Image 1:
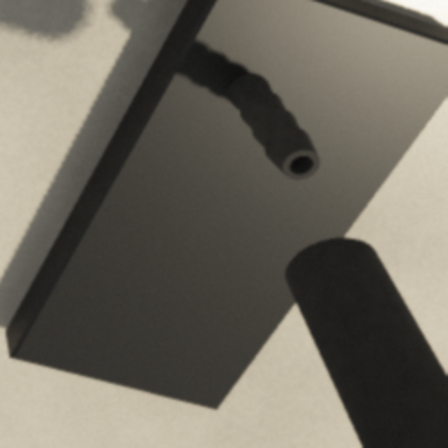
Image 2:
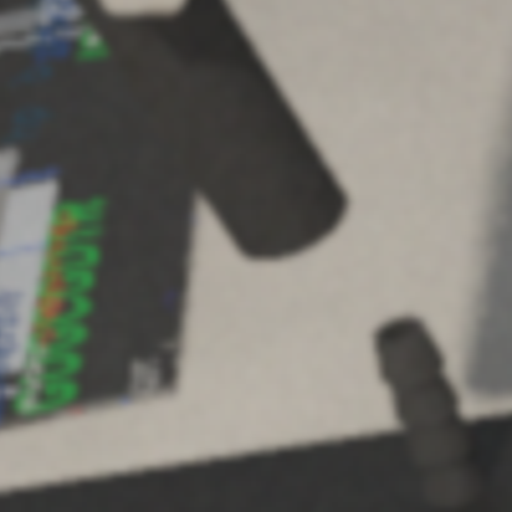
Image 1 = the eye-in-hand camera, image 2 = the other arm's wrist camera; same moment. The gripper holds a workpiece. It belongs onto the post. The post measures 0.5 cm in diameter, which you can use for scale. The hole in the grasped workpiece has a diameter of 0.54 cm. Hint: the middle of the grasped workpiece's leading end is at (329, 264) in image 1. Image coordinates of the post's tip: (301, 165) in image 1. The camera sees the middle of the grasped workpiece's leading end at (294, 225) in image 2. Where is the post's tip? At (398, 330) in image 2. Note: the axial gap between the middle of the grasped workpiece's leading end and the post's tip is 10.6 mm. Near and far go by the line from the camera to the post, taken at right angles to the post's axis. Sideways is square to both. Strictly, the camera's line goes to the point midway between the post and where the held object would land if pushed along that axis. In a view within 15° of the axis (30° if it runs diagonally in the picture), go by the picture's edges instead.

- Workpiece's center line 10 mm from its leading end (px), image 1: (377, 356)
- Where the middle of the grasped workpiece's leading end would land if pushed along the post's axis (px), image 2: (340, 342)
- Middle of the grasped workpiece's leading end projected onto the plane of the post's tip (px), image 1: (285, 196)

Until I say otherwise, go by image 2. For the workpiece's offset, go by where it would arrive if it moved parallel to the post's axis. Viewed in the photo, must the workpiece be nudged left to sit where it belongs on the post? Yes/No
No

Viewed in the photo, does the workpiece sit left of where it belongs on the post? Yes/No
Yes

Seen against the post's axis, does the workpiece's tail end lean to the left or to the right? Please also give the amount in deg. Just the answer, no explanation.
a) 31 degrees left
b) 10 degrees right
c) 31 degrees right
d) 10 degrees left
d

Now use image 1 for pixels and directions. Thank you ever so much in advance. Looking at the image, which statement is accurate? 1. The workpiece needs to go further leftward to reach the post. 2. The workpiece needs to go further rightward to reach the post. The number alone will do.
2

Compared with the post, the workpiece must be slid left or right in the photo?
Right

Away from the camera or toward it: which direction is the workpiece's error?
Away from the camera.

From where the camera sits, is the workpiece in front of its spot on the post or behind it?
behind
